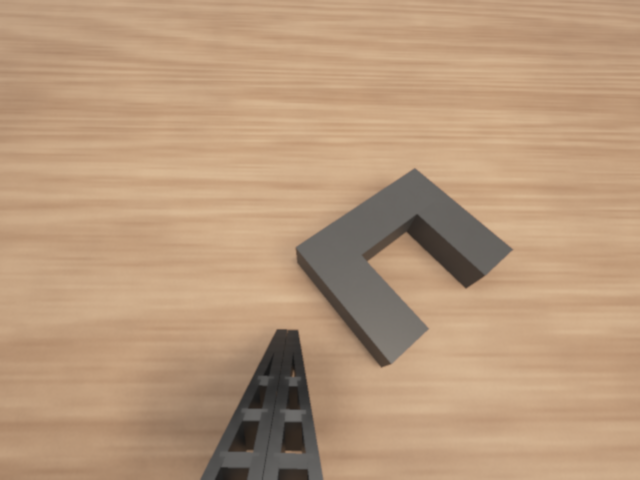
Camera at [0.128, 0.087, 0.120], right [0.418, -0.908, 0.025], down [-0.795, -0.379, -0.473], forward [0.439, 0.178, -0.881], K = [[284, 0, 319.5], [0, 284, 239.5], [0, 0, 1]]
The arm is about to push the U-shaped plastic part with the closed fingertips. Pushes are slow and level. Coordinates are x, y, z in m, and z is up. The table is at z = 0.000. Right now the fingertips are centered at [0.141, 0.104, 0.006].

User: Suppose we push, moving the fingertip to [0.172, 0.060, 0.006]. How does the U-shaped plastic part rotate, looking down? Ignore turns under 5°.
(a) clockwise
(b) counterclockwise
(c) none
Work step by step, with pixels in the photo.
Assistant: The push goes from [287, 335] to [418, 311].
In the photo, it goes mostly right.
The center of mass is at [393, 249].
The push's line passes below the center of mass.
Pushing right, below the center of mass, turns it counterclockwise.
Answer: b
